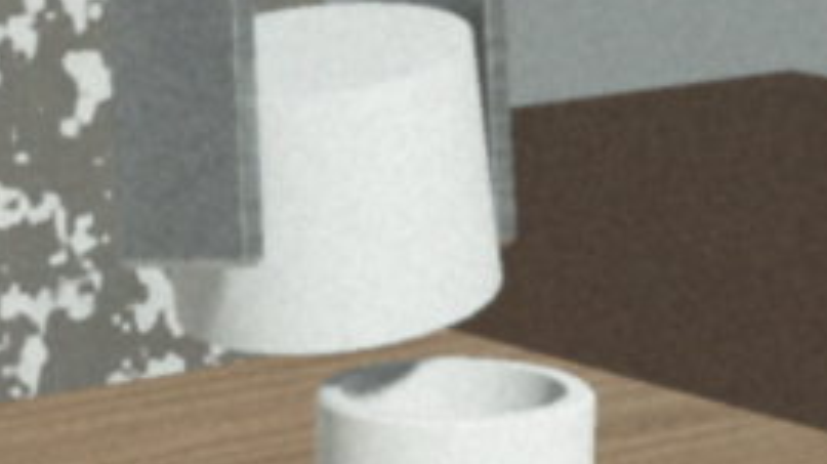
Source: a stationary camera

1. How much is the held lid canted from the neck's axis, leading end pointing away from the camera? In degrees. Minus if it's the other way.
7
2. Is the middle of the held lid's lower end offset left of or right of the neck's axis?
Left
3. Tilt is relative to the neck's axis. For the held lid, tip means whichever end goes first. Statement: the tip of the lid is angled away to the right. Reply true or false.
true
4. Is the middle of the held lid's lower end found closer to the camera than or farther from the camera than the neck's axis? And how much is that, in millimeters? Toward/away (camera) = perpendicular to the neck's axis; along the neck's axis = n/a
Farther, 7.9 mm
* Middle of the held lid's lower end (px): (337, 297)
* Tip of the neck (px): (453, 388)
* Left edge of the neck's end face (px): (320, 387)
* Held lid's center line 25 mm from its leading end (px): (306, 58)
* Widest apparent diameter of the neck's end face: 268 px
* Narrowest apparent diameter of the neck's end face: 63 px
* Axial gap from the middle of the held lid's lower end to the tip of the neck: 7.3 mm
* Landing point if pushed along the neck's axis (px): (337, 369)
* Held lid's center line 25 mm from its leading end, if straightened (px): (336, 49)
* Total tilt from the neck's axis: 10°
